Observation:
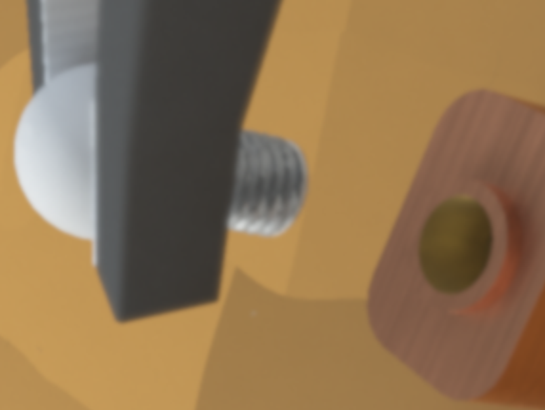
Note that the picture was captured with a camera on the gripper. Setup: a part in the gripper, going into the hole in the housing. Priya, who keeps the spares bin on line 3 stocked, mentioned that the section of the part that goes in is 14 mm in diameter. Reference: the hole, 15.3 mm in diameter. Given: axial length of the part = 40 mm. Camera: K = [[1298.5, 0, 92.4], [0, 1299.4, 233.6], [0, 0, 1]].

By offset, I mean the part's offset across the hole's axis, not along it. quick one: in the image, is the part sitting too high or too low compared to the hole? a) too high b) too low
a
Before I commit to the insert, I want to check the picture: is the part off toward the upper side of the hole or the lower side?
It's off toward the upper side in the picture.
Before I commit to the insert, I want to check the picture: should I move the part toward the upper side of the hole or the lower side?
Move it toward the lower side in the picture.
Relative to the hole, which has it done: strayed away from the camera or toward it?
toward
